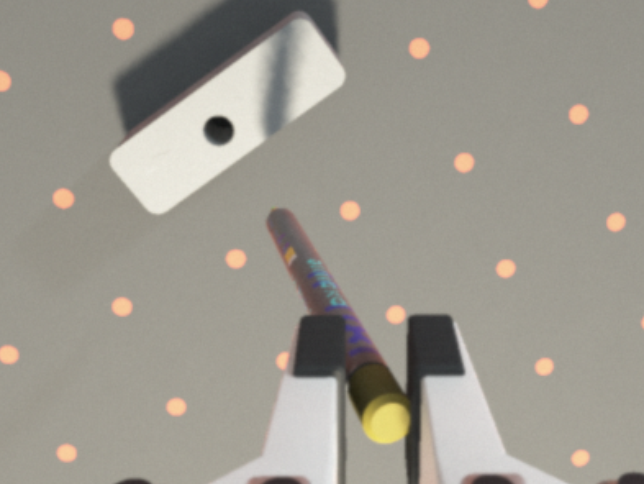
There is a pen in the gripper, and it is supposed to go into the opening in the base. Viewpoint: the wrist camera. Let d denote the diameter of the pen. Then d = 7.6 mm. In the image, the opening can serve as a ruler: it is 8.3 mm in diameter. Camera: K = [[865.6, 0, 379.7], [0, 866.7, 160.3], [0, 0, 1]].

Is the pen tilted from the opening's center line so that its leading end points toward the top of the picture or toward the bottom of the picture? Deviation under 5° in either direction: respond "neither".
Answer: neither
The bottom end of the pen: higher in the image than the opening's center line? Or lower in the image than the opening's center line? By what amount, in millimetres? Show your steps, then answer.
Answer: Leading end at (273, 208), opening at (218, 130)
Gap along the axis ≈ 14.8 mm
Pushed straight in, it lands at (274, 192)
Its miss has a component of 62.9 px toward the bottom of the picture
Scale that way ≈ 3.48 px/mm
Offset = 62.9 / 3.48 = 18.1 mm
Answer: lower, 18.1 mm
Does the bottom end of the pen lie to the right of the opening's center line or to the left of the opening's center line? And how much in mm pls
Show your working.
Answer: Leading end at (273, 208), opening at (218, 130)
Gap along the axis ≈ 14.8 mm
Pushed straight in, it lands at (274, 192)
Its miss has a component of 53.1 px to the right
Scale that way ≈ 3.62 px/mm
Offset = 53.1 / 3.62 = 14.7 mm
Answer: right, 14.7 mm
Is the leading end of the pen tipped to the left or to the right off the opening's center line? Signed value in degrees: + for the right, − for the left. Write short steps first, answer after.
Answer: Leading end at (273, 208)
50 mm back along its center line: (306, 269)
If it were straight, that would be at (268, 280)
The difference has a component of 38.3 px to the right
At about 4.78 px/mm, that's 38.3 / 4.78 = 8.0 mm
Its back end leans asin(8.0 / 50) = 9° that way, so its leading end points to the left
Answer: -9
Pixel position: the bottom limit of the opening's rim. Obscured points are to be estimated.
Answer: (219, 145)
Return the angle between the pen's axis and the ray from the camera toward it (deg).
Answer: 17°
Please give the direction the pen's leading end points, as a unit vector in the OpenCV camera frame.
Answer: [-0.26, -0.21, 0.94]
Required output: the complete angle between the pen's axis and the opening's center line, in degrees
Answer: 9°
